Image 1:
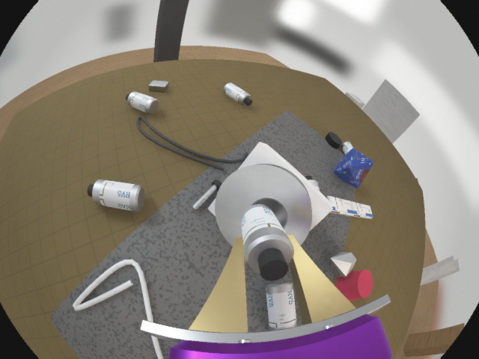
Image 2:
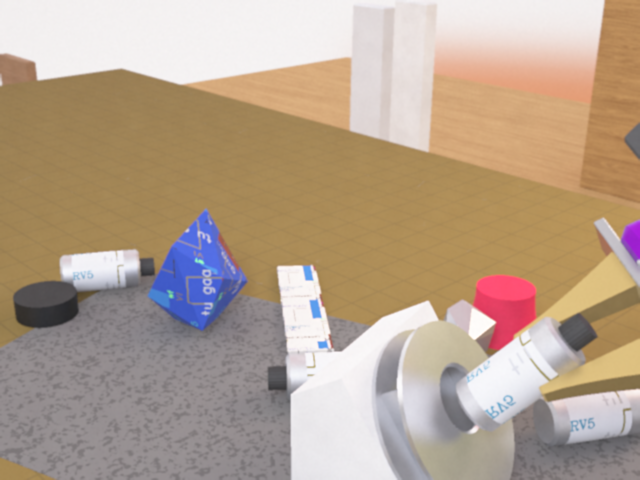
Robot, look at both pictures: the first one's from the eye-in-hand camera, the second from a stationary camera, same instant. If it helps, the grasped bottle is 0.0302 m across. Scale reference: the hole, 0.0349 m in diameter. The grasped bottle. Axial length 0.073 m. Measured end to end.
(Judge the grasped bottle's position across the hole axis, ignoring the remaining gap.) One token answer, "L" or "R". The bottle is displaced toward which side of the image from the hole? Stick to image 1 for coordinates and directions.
L

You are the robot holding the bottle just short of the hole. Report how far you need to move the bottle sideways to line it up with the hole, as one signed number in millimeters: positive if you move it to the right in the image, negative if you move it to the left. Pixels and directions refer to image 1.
+7.6 mm

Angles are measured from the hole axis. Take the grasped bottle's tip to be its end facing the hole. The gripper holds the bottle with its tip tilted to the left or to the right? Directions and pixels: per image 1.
The tip is tilted to the left.

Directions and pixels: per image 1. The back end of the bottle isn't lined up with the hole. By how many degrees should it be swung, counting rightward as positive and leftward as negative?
-23°
